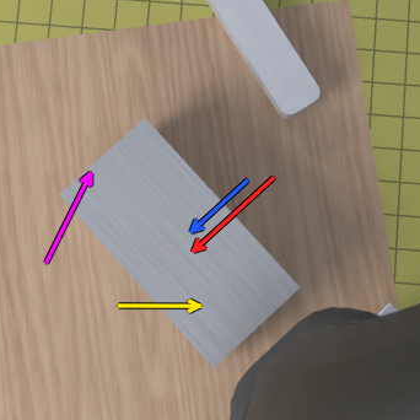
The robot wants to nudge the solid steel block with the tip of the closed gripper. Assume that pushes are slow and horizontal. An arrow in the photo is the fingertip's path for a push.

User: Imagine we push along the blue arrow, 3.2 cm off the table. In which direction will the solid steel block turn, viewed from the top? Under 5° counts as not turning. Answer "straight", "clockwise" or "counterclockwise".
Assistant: straight
